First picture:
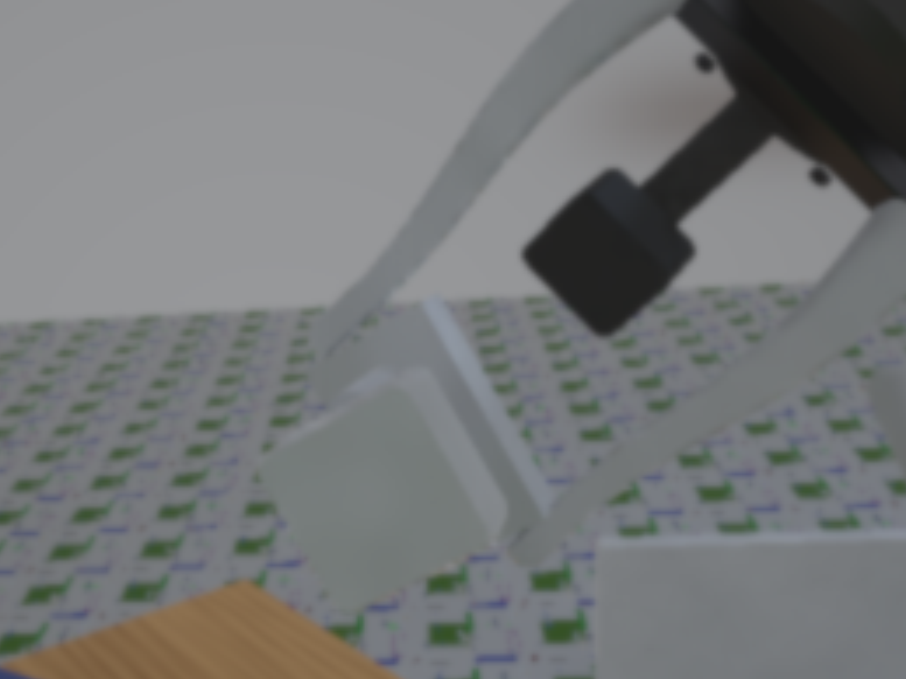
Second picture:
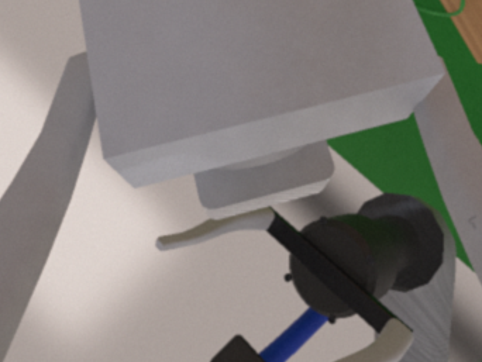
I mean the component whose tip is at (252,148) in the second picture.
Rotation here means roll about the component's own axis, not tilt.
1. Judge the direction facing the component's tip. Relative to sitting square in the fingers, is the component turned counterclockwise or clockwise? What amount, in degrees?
Clockwise, 15 deg
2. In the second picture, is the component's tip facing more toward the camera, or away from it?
Away
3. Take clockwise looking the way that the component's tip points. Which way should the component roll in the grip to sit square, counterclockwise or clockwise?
Clockwise
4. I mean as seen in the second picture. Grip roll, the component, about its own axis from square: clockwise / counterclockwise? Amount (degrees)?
Counterclockwise, 15 deg
